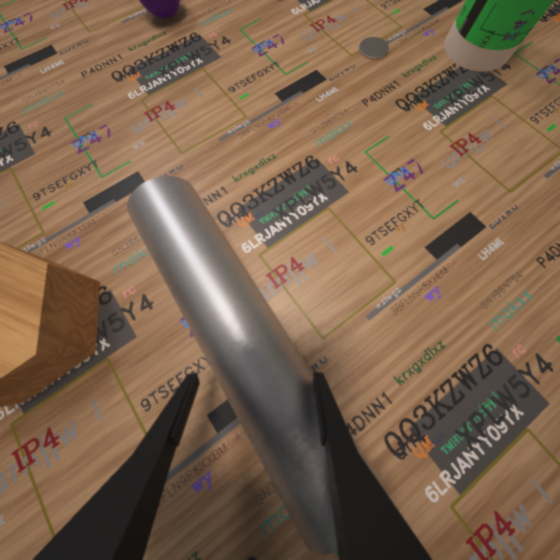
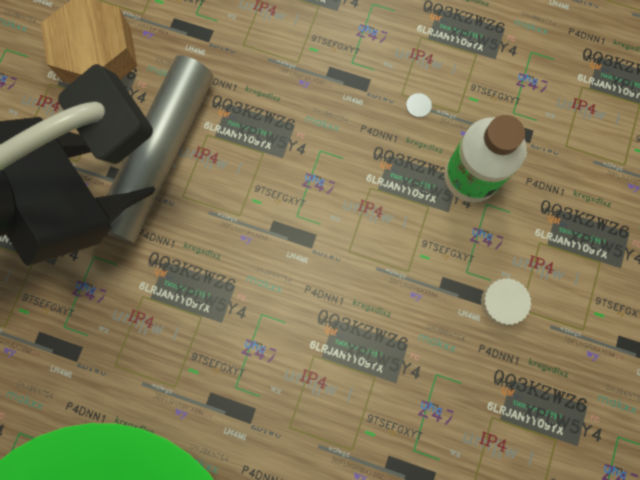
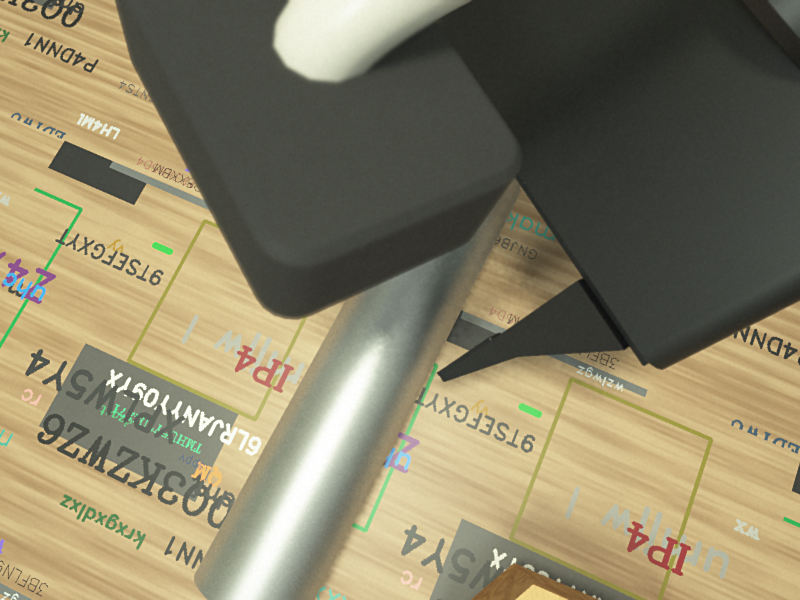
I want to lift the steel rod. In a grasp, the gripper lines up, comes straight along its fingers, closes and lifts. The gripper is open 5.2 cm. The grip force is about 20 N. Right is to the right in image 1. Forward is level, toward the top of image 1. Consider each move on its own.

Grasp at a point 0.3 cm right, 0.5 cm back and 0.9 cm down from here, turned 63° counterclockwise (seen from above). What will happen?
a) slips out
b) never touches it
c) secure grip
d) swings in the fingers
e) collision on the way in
e

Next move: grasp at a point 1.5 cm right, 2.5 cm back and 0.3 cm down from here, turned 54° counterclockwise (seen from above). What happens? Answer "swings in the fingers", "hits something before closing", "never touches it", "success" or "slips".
slips
